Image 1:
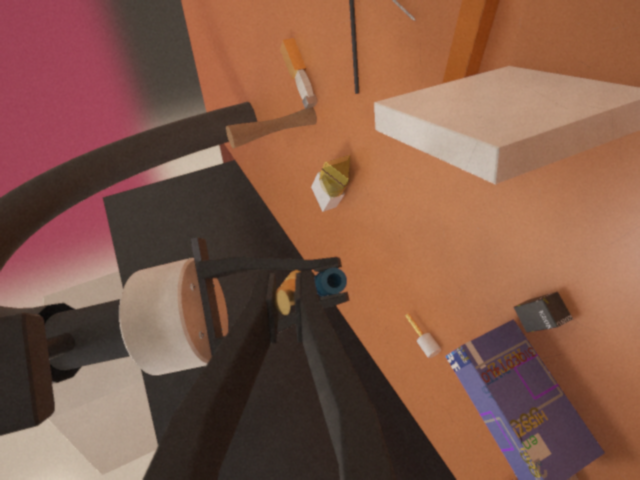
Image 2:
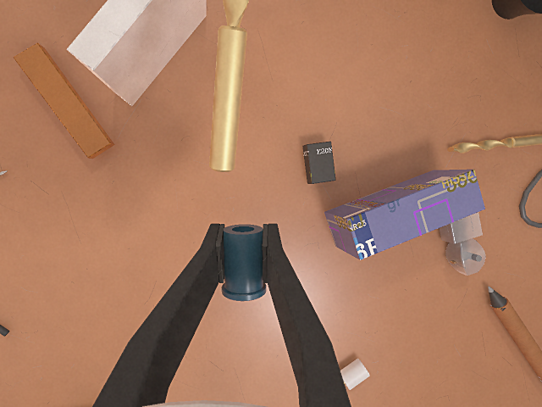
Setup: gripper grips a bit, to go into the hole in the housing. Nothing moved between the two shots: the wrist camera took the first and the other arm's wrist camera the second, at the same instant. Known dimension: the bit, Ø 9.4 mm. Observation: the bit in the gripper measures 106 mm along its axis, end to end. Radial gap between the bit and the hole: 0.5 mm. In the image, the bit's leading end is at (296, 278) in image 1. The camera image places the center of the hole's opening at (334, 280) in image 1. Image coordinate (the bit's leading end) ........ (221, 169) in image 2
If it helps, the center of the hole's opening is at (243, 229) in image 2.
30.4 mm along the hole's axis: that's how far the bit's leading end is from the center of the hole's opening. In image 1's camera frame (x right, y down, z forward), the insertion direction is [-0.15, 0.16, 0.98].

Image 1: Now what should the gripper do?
Tilt the bit's back end 8° right and 9° up in the image, pivoting on its leading end. Shift the bit 29 mm right and 1 mm up in the image. Then guide it straight in.
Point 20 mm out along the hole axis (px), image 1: (339, 278)
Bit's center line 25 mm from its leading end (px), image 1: (294, 282)
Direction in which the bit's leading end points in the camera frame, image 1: [-0.01, 0.00, 1.00]
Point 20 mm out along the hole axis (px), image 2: (242, 185)
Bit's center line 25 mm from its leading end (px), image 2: (227, 99)
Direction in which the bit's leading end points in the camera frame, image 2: [-0.12, 0.93, 0.36]
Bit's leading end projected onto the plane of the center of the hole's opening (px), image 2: (223, 248)
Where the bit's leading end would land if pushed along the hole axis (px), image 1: (292, 281)
